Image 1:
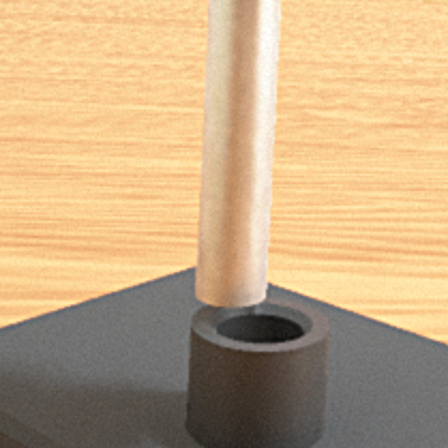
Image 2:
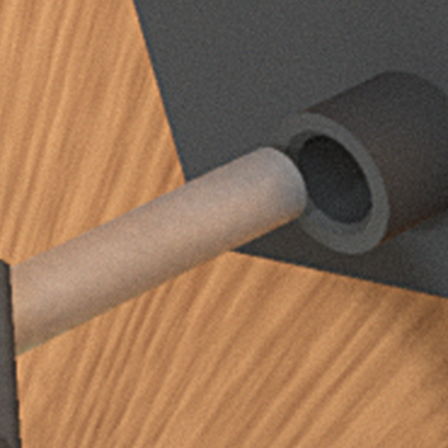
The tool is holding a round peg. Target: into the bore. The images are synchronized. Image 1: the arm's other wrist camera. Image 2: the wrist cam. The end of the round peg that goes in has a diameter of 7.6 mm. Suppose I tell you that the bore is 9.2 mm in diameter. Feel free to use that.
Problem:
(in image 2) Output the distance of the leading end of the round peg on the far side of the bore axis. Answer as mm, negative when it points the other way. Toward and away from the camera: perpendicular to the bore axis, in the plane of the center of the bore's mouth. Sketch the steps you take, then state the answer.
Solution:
Image 2: tip at (277, 183), bore at (326, 183)
Image 1: tip at (230, 294), bore at (260, 322)
Let g be the gap along the axis, d the offset away from image 2's camera, and s the offset downward in image 2
s ≈ -2.1 mm
In image 2 it looks 3.8 mm out along the axis: 0.8 g + 0.6 d + 0.01 s = 3.8
In image 1 it looks -3.4 mm across the axis (right is positive): -0.95 d - 0.31 s = -3.4
Solving: g = 1.6 mm, d = 4.3 mm
Final answer: +4.3
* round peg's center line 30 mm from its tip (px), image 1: (244, 15)
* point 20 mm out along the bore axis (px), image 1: (270, 132)
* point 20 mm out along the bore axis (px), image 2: (155, 268)
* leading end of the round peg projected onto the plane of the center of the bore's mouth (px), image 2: (290, 176)
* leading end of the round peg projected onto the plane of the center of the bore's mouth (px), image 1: (229, 309)
